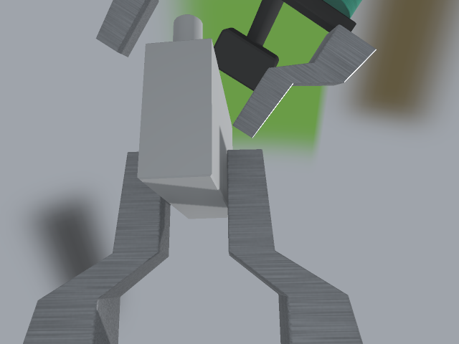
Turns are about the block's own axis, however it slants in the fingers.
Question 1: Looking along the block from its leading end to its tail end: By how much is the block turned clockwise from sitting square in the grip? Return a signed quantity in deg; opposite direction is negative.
5
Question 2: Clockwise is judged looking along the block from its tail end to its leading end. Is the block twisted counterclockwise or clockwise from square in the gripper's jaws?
counterclockwise
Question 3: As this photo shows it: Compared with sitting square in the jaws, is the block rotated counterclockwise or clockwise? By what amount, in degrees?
counterclockwise, 5 deg
